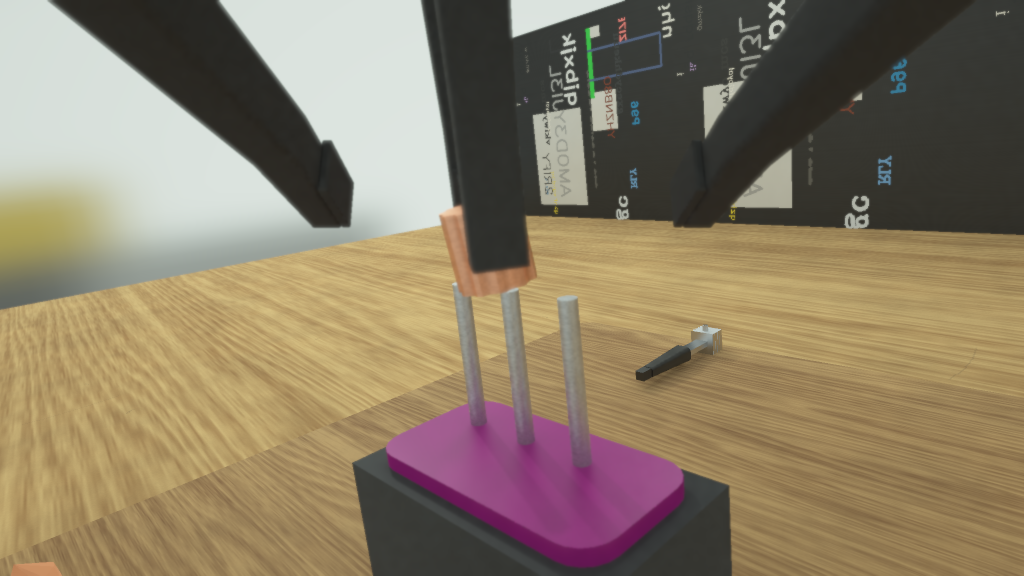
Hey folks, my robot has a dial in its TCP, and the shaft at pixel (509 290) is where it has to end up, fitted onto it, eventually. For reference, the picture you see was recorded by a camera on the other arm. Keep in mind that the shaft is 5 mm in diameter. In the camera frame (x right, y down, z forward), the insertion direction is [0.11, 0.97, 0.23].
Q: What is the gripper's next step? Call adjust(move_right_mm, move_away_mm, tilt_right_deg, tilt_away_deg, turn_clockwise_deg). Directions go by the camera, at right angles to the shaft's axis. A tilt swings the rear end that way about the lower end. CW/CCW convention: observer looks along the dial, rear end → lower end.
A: adjust(2.3, 35.6, 7, 2, 0)
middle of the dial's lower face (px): [498, 282]
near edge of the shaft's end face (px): [509, 292]
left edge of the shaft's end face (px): [499, 291]
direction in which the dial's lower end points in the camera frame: [0.23, 0.94, 0.27]
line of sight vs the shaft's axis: 76.7°
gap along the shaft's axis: 10 mm
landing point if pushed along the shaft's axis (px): [503, 329]
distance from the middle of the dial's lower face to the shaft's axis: 36 mm
